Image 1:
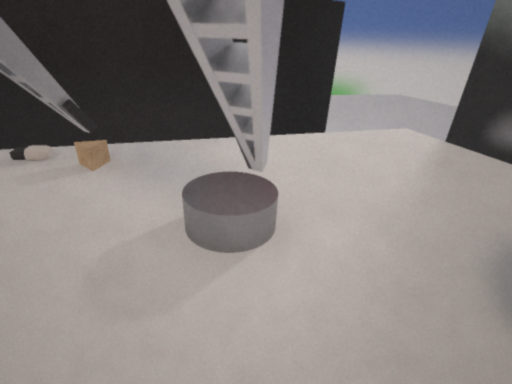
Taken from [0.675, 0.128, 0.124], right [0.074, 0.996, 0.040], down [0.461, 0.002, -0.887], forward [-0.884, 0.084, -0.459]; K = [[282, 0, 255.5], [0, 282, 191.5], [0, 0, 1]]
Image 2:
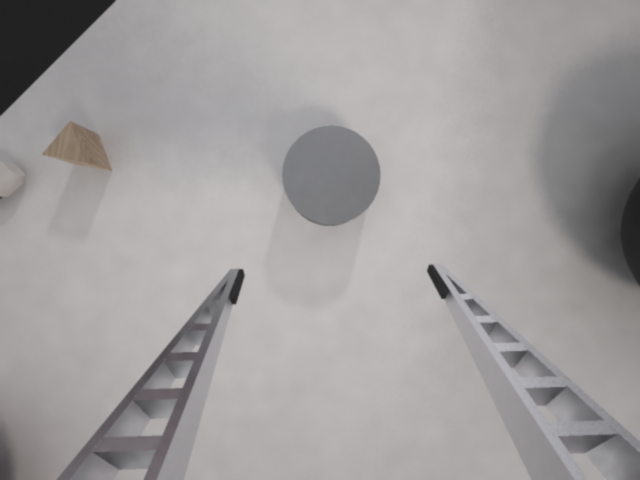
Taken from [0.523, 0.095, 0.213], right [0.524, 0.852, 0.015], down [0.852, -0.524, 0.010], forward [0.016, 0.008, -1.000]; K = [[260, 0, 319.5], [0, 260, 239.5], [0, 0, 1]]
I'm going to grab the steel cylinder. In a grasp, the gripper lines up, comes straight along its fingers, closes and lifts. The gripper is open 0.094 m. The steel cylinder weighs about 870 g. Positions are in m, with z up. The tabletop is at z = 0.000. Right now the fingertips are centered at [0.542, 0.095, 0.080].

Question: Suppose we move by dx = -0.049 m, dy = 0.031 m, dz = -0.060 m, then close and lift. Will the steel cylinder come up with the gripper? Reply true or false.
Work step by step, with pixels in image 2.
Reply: Open fingertips: [268, 182] and [394, 180]
Their height above the table: 0.019 m
Way in: clear.
The fingers overlap it by 0.014 m from their tips.
Width at the pads: 0.068 m
Once gripped, the pads press on it head-on.
Weight: about 870 g
Center of mass: [330, 179]
The pads can hold that.
Answer: true

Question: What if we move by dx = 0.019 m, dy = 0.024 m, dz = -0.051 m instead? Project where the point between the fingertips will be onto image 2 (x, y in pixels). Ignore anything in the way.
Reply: [373, 266]

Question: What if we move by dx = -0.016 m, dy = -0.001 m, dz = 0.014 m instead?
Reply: [318, 244]

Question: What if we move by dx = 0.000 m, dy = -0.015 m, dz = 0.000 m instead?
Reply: [311, 285]

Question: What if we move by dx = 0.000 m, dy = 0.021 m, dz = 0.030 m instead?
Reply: [386, 251]

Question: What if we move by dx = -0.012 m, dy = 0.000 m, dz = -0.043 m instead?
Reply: [322, 246]

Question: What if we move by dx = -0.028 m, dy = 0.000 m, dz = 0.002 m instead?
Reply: [307, 222]

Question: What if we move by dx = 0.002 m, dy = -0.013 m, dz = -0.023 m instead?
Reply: [317, 279]

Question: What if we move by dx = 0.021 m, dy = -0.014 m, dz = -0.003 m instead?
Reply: [334, 315]
